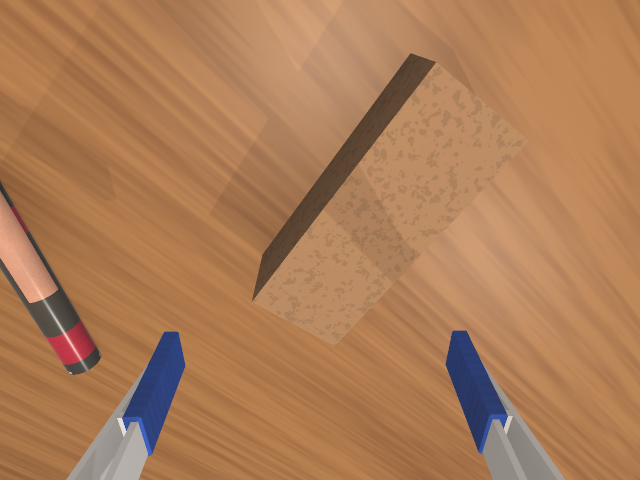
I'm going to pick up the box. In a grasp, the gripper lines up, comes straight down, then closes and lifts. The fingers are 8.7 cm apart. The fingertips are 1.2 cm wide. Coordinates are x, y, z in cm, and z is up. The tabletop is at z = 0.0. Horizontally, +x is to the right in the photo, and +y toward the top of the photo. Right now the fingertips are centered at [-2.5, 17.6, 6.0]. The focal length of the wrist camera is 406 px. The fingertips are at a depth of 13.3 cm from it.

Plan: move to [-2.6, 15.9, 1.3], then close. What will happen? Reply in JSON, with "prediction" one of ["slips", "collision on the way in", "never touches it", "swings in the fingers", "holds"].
{"prediction": "slips"}

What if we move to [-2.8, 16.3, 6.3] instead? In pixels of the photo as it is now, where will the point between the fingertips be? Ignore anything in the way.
[306, 386]

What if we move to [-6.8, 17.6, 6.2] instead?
[182, 354]

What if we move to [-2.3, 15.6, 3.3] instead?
[321, 338]

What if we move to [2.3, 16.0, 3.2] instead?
[433, 328]
